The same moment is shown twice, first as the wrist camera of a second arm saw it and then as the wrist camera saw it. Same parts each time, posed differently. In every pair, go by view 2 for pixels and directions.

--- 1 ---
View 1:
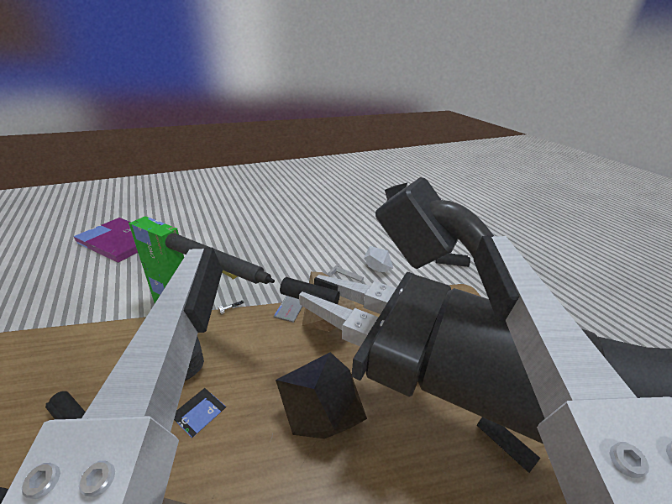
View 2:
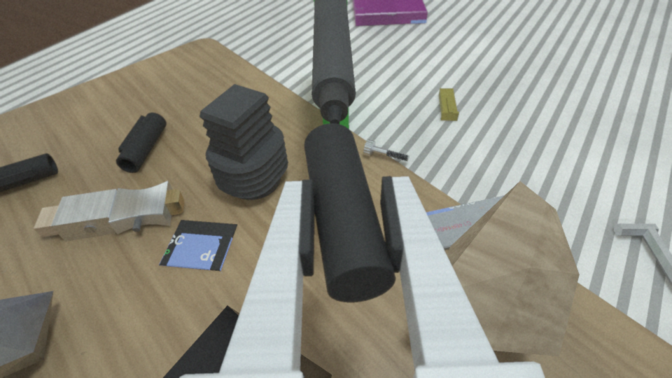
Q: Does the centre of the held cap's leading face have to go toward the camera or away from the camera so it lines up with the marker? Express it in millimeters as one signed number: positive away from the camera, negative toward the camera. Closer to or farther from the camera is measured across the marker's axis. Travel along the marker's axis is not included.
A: 2
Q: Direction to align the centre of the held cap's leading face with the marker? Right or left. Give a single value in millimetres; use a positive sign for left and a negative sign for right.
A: -2
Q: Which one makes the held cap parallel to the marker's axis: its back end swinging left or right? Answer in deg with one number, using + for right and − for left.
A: -8
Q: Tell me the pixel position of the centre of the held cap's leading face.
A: (329, 143)
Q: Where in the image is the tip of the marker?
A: (334, 123)
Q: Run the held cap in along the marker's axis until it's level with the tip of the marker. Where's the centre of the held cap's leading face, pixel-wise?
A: (328, 118)

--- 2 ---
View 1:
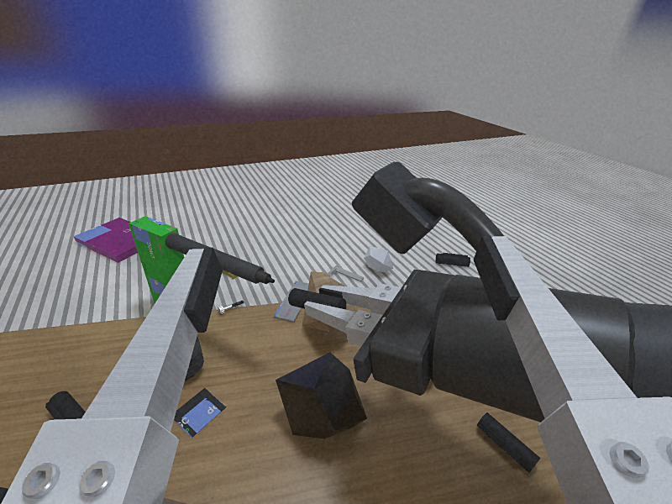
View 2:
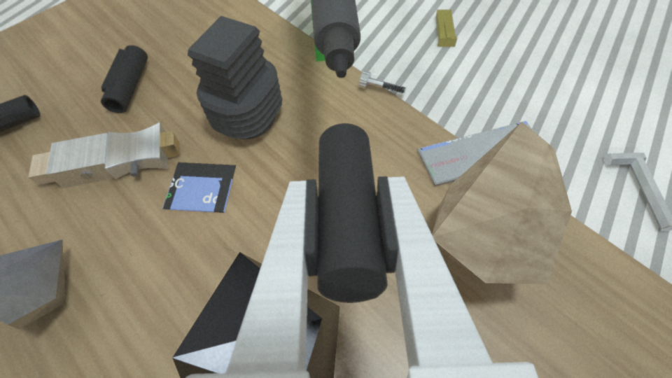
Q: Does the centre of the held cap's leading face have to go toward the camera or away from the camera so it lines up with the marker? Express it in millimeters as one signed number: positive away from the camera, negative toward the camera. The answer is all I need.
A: -6
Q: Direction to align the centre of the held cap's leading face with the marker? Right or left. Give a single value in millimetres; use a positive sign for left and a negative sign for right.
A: -1
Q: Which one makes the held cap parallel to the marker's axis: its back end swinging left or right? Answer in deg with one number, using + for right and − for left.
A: 2
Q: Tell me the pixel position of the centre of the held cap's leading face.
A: (344, 142)
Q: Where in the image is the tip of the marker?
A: (341, 74)
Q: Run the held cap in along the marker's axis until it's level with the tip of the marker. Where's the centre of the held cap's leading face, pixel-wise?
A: (338, 91)

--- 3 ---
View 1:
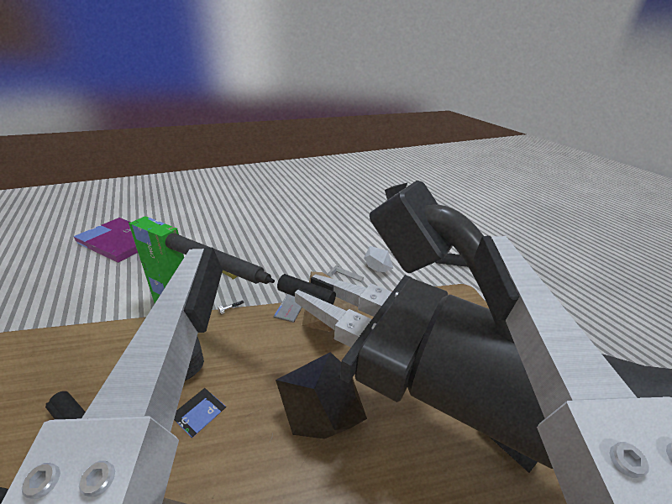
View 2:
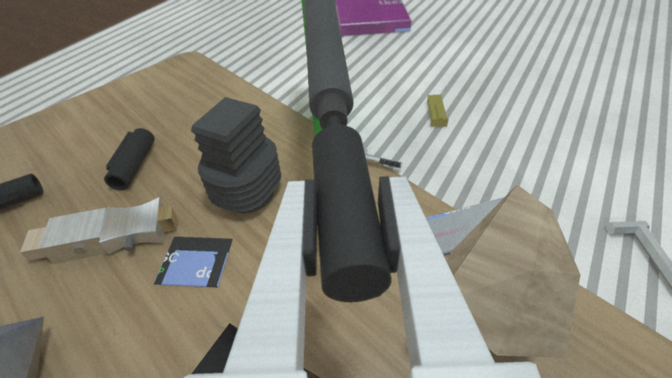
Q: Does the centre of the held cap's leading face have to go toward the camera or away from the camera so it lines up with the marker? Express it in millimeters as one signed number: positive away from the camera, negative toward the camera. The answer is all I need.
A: 2
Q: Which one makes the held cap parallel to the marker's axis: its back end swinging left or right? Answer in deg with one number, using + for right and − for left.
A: -1
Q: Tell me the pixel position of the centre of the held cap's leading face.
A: (337, 144)
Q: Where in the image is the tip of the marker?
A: (335, 133)
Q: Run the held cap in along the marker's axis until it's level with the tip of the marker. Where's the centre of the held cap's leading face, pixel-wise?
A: (334, 126)

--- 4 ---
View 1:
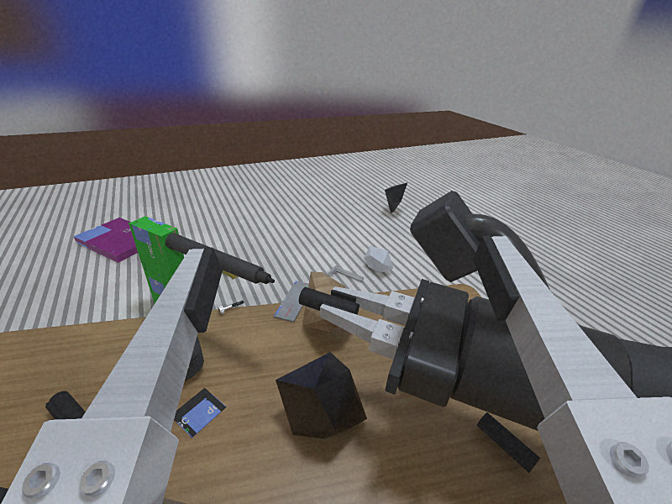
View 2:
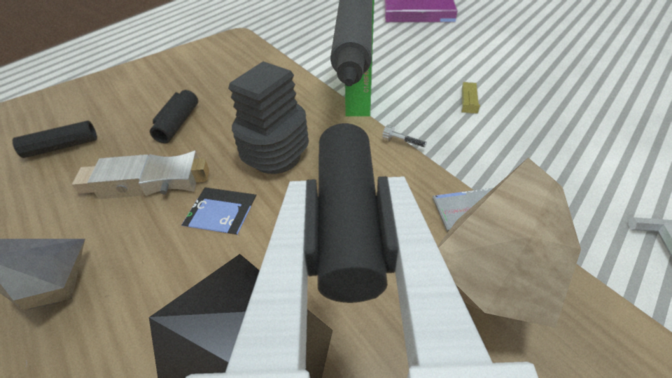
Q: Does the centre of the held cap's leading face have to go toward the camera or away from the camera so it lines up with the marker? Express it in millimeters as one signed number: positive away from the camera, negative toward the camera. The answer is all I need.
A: -2
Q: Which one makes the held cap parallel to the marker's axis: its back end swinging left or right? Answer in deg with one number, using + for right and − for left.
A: -5
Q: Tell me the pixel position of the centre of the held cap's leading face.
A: (344, 142)
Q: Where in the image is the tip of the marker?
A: (348, 82)
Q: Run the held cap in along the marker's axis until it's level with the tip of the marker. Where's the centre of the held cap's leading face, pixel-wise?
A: (348, 88)

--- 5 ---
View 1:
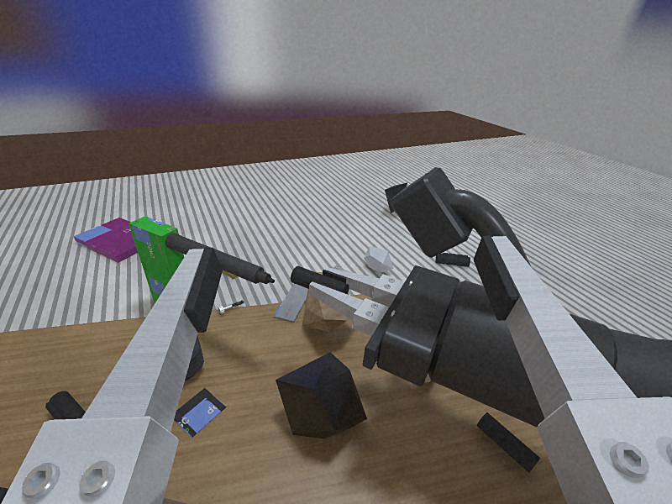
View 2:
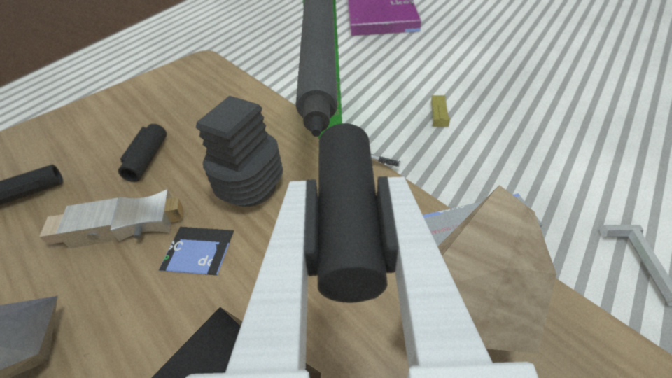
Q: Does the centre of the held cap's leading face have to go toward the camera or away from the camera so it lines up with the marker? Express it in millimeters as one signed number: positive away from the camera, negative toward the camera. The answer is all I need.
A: 8
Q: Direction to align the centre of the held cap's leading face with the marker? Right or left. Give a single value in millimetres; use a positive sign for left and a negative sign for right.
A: 8
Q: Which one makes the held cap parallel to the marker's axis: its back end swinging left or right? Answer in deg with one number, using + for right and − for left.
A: 0
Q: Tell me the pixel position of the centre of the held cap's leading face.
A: (344, 142)
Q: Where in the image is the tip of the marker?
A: (316, 133)
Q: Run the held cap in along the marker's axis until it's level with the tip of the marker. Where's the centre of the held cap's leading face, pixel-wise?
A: (342, 111)
